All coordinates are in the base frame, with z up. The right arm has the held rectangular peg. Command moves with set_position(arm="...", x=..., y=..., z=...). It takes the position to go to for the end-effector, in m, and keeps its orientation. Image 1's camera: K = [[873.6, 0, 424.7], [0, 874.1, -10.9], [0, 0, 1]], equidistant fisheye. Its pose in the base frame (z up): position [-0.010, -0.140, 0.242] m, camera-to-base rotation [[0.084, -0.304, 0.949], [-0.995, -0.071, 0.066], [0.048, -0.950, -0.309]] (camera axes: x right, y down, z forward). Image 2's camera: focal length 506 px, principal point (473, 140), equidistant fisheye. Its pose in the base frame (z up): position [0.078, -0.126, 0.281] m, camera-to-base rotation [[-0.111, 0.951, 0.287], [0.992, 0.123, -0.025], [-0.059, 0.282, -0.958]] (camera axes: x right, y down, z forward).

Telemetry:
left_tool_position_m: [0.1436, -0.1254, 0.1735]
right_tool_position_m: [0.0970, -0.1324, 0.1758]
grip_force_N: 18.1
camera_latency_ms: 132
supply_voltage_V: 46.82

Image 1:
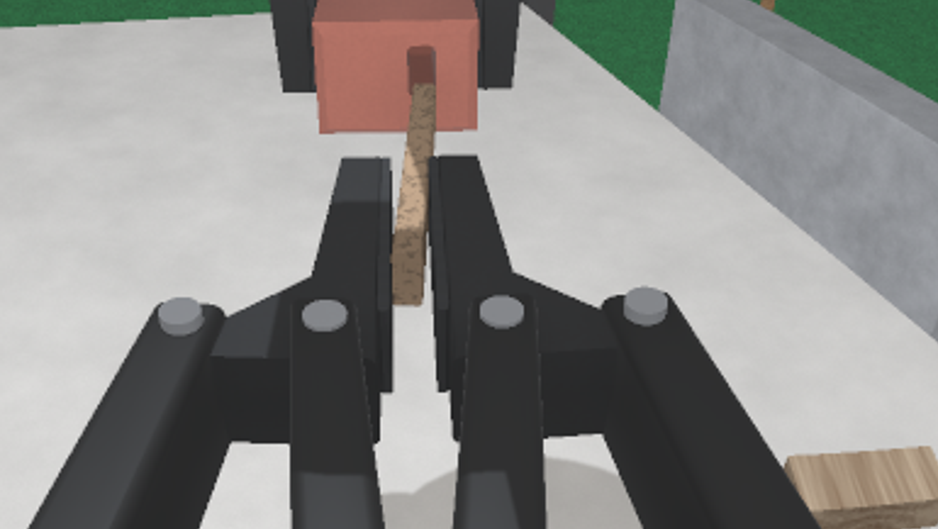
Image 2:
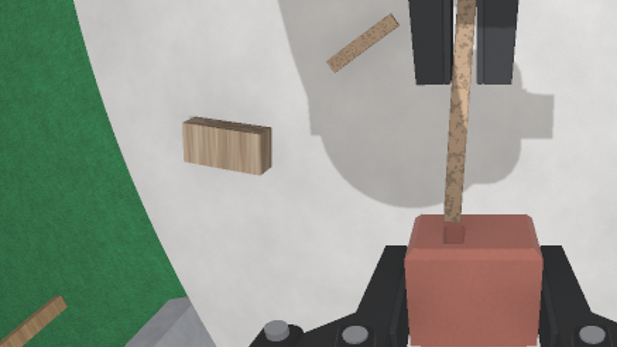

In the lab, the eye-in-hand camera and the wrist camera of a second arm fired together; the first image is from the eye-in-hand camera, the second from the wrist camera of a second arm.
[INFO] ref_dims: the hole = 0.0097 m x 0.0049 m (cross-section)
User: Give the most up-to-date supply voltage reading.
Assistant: 46.82 V
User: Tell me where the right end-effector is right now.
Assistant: [0.0970, -0.1324, 0.1758]
